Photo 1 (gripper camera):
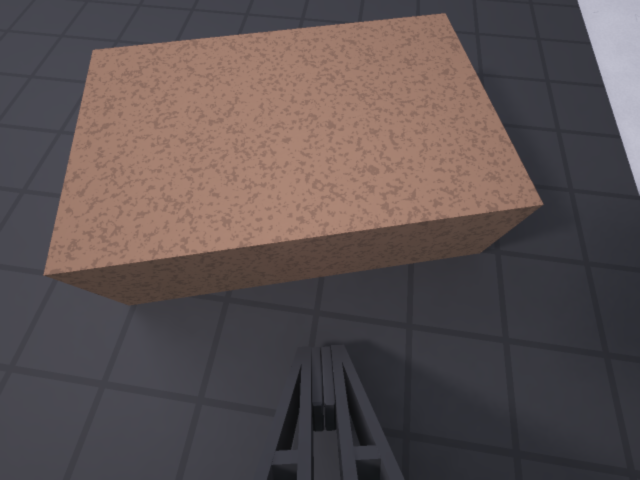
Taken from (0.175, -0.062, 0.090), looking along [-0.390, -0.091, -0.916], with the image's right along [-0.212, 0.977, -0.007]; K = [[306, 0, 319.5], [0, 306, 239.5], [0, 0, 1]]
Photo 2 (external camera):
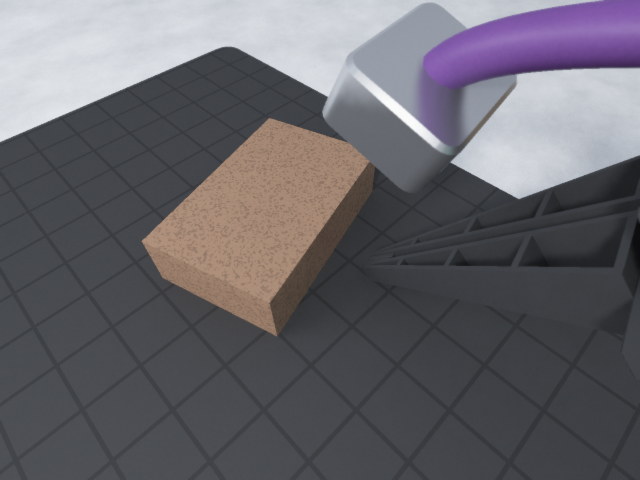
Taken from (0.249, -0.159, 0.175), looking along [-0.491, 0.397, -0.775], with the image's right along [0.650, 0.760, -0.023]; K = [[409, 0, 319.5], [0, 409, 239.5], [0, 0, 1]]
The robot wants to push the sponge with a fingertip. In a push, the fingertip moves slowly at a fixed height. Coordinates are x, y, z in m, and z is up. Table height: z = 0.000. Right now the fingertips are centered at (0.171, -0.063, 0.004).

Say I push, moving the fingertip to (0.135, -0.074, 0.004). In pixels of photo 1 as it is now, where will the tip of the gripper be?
(308, 230)

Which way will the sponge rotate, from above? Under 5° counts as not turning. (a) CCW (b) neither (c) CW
b
